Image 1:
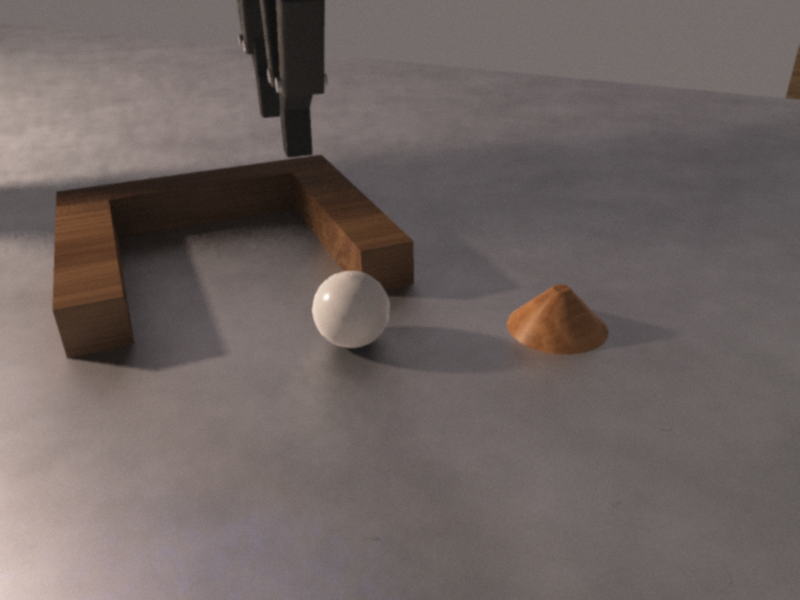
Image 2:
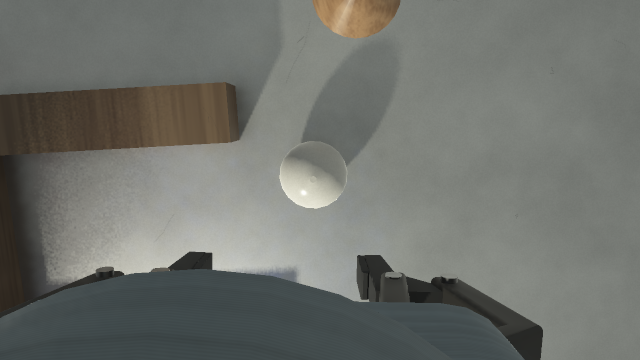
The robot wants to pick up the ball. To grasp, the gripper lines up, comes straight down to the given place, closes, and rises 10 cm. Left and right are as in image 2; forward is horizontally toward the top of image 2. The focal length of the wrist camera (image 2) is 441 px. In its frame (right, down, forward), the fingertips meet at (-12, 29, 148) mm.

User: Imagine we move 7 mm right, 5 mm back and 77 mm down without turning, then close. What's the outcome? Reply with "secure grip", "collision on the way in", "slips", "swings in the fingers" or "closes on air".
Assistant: closes on air
